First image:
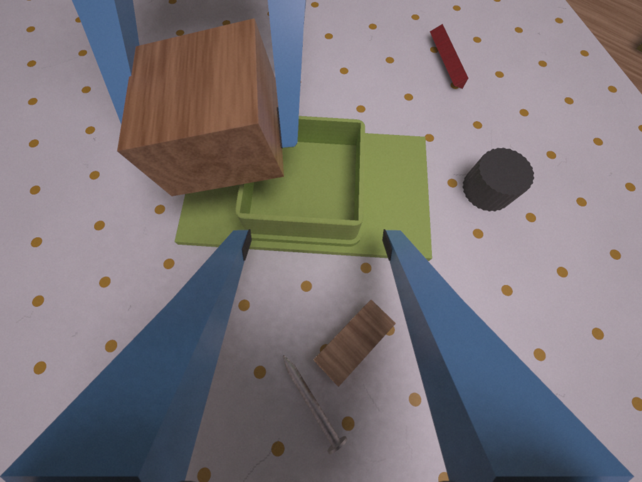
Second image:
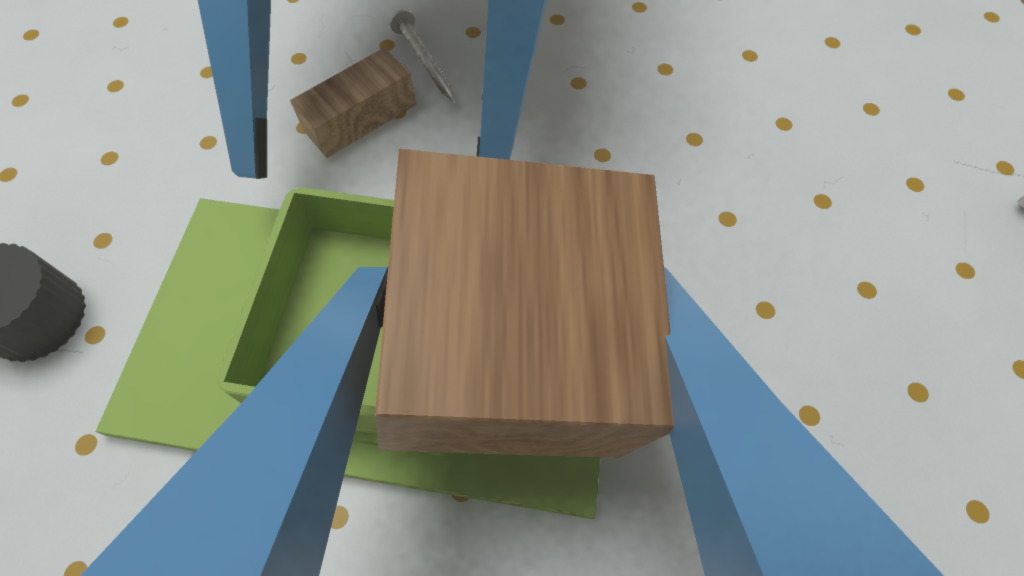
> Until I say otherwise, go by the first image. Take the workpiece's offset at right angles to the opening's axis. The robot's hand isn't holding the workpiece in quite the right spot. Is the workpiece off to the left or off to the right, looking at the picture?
It's off to the left.
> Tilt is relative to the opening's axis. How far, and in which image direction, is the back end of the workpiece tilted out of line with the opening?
9° to the left
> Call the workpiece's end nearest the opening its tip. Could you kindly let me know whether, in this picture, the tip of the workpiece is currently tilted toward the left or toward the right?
The tip is tilted toward the right.
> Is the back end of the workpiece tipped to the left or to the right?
left
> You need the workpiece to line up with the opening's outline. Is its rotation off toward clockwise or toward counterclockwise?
It's off toward counterclockwise.
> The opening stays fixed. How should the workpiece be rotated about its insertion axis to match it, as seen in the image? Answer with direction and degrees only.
clockwise 9 degrees
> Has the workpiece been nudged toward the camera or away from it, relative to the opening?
Away from it
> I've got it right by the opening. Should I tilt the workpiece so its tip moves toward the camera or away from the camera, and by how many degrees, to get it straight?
Tip away from the camera, 4°
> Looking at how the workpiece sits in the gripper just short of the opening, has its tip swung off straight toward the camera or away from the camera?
Its tip has swung 4° toward the camera.
